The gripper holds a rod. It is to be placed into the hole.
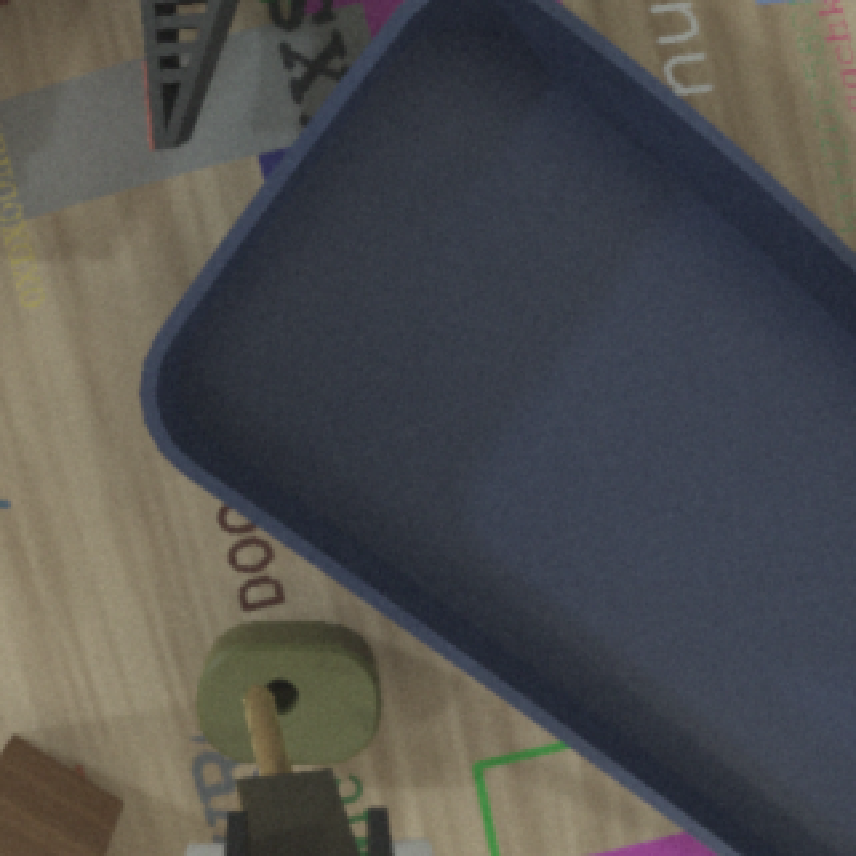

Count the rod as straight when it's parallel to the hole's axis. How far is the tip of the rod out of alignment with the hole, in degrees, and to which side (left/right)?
10 degrees, left
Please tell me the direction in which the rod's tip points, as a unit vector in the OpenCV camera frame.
[-0.16, -0.45, 0.88]
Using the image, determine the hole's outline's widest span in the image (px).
38
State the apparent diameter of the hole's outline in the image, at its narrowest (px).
36
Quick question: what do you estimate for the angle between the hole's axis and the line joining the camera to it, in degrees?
20
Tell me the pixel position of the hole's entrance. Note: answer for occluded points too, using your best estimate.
[279, 697]
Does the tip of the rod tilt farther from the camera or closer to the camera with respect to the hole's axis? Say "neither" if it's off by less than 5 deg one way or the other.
Closer
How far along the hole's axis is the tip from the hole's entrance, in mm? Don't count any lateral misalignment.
10 mm
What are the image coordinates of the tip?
[256, 691]
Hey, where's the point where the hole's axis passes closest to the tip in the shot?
[278, 716]
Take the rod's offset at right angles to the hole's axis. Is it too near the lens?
Yes
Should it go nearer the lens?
No
